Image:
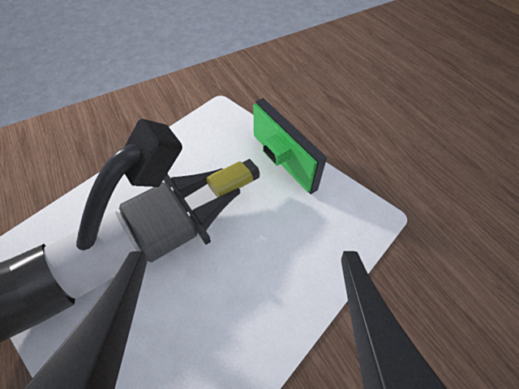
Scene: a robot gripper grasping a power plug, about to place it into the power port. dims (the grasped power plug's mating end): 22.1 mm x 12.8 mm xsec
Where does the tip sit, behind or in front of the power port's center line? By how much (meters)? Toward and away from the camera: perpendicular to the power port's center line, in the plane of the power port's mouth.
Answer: Hard to tell from this view: somewhere between 0.0030 m behind and 0.0140 m behind. A closer look or another angle would help.

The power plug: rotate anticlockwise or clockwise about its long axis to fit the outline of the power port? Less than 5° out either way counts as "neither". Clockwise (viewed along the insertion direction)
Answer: neither

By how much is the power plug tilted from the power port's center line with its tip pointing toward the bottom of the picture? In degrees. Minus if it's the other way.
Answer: 1

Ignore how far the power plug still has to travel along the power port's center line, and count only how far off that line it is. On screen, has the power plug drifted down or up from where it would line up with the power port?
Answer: Down

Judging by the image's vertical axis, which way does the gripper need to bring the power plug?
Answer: Up

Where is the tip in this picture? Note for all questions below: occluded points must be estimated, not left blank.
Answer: (253, 167)

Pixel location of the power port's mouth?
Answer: (269, 153)

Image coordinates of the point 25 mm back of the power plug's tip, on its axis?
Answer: (234, 177)

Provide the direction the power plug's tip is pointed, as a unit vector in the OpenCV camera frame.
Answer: [0.81, -0.45, 0.37]

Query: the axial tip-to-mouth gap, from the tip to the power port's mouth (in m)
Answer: 0.0212

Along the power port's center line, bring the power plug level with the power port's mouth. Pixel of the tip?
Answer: (270, 158)
